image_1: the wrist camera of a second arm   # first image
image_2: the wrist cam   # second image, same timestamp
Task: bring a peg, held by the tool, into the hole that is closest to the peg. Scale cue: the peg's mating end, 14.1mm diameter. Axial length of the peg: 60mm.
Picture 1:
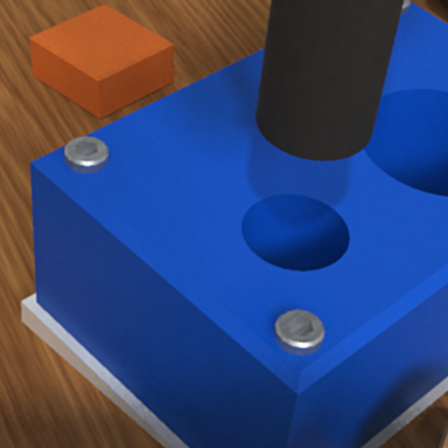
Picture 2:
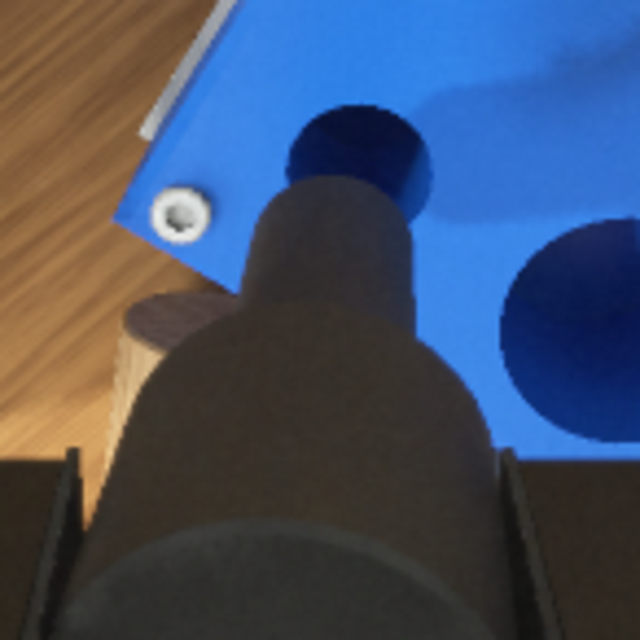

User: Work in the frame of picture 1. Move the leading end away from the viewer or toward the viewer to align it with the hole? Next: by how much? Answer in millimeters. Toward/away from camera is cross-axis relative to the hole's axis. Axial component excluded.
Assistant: Away, 1.8 mm
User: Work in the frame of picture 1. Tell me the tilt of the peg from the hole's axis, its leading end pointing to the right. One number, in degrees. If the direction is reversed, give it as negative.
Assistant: 0
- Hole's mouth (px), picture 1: (295, 231)
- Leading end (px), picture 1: (314, 121)
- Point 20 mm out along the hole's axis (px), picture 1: (318, 112)
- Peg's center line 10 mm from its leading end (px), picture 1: (327, 52)
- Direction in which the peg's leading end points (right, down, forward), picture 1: [-0.11, 0.68, 0.72]
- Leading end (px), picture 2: (332, 252)
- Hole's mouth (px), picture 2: (359, 174)
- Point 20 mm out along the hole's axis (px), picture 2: (352, 254)
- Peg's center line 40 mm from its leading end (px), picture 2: (302, 513)
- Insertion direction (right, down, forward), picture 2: [0.08, -0.26, 0.96]
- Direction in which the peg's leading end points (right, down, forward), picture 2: [0.08, -0.25, 0.96]
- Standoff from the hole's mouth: 19.9 mm
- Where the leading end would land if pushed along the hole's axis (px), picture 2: (341, 172)
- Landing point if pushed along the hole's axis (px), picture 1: (291, 240)
